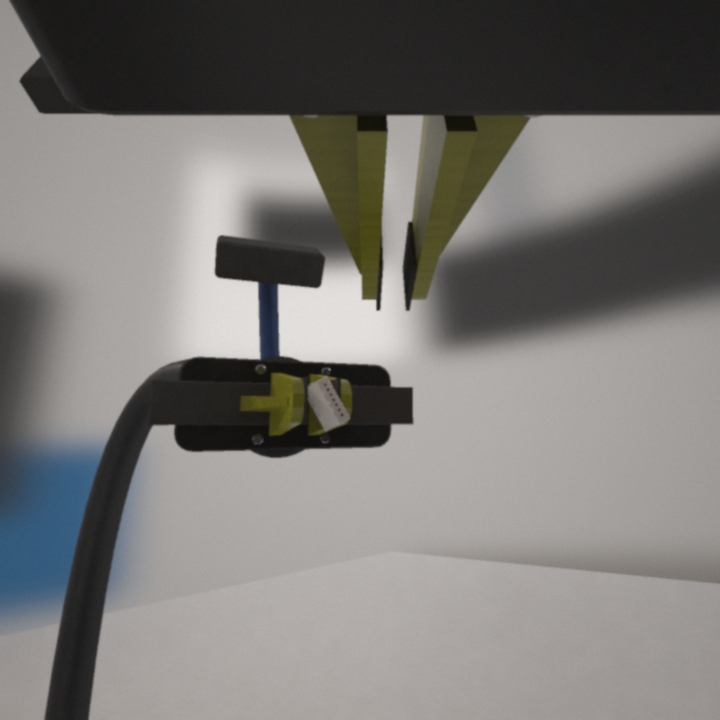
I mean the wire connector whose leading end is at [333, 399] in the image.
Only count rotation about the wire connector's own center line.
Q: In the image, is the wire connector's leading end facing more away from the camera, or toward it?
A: toward

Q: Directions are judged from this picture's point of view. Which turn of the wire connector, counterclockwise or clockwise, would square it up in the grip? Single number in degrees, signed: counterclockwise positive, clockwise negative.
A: -30

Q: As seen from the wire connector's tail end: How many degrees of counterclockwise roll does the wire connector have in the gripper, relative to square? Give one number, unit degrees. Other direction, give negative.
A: -30

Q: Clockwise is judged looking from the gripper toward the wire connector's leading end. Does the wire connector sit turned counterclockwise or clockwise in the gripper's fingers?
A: clockwise

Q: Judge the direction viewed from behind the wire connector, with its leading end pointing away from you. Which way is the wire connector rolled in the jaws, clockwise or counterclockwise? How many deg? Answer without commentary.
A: clockwise, 30°
